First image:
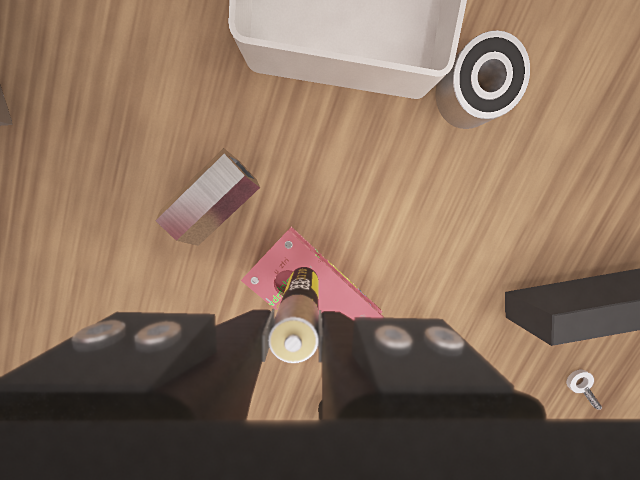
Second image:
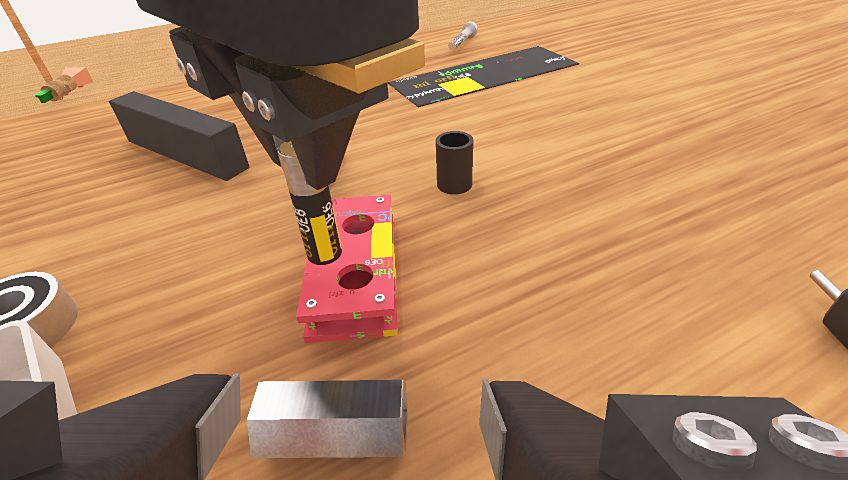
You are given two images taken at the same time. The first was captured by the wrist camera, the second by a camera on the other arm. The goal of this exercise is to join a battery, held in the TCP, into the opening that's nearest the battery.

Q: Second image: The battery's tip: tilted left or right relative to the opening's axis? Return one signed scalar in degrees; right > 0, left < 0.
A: 0

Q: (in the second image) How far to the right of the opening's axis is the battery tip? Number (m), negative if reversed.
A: -0.010

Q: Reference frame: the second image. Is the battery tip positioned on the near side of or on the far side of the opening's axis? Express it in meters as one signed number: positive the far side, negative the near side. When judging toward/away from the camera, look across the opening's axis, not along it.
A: +0.005

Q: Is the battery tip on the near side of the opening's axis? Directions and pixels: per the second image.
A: no
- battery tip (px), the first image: (304, 280)
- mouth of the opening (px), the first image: (288, 283)
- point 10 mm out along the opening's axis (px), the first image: (285, 290)
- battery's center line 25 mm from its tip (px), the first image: (300, 302)
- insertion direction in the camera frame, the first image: [-0.04, -0.19, 0.98]
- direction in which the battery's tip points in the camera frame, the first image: [-0.04, -0.19, 0.98]
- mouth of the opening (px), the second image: (355, 276)
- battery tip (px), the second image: (324, 253)
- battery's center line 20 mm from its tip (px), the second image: (315, 215)
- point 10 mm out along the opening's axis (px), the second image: (351, 258)
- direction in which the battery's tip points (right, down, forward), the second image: [0.04, 0.76, 0.65]
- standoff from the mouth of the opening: 0.012 m
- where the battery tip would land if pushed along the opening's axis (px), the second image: (329, 273)
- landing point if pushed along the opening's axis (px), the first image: (305, 273)
